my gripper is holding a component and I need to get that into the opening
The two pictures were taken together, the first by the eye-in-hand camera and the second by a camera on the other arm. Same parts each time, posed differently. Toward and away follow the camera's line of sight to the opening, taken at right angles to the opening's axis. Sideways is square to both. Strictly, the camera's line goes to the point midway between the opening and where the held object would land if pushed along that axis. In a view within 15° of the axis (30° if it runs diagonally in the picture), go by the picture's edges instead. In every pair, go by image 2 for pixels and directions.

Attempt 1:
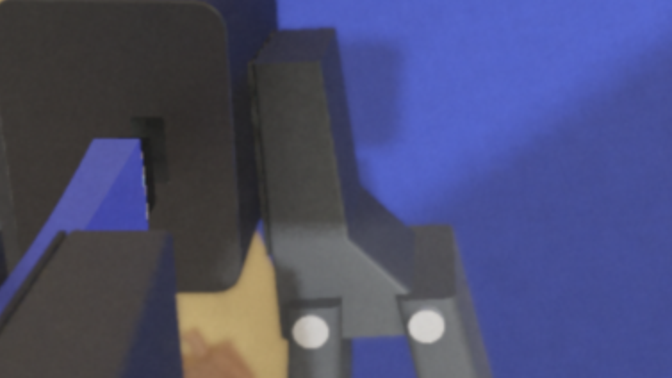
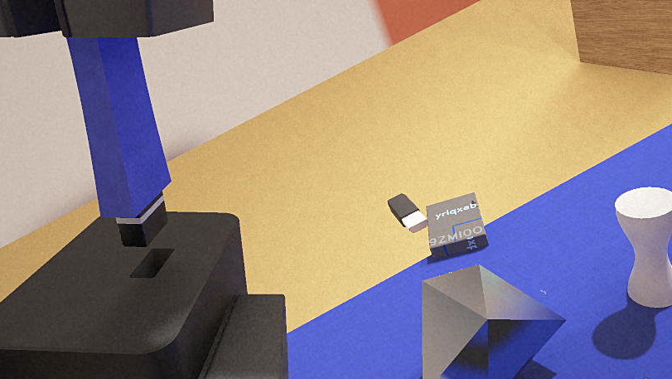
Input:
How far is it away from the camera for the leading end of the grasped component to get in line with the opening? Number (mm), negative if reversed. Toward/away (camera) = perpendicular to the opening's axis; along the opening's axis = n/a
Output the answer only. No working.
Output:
0.0
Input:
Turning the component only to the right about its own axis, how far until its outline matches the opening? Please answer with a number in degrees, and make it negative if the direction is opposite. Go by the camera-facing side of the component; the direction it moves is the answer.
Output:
0
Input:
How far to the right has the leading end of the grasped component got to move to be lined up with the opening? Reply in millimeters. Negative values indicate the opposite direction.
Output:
0.0
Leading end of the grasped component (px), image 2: x=146, y=233
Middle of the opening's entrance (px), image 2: x=153, y=262

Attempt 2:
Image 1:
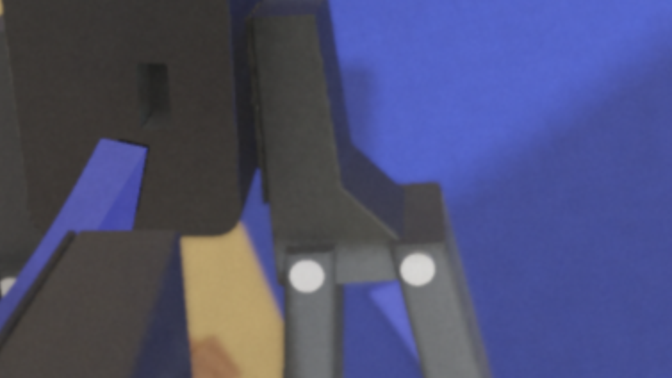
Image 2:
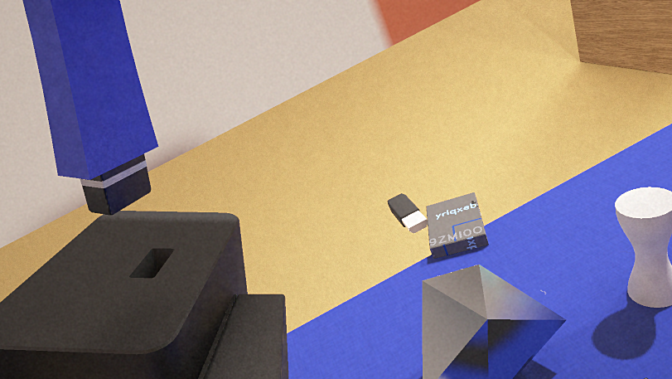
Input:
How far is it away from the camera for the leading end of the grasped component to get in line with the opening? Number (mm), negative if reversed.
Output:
3.8
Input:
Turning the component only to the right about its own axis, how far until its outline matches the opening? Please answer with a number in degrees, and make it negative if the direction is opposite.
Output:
14
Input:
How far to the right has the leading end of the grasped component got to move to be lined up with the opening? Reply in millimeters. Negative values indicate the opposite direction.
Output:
2.2
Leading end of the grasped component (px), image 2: x=122, y=201
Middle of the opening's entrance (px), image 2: x=153, y=262
